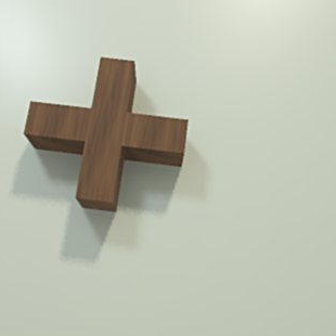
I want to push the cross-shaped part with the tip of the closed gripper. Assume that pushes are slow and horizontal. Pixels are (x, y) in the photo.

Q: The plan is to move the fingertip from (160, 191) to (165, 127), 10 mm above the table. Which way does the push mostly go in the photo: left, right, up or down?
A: up

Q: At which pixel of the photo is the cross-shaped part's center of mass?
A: (108, 134)

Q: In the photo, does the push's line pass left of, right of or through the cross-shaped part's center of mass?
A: Right of it

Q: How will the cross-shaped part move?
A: It slides, and turns counterclockwise by about 30° (seen from above).
